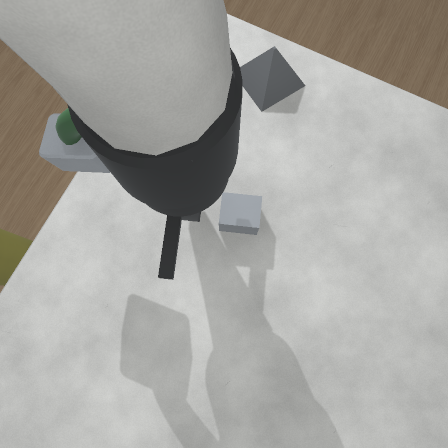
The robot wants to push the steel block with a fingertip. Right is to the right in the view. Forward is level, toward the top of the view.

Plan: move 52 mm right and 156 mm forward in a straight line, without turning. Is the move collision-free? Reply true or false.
false
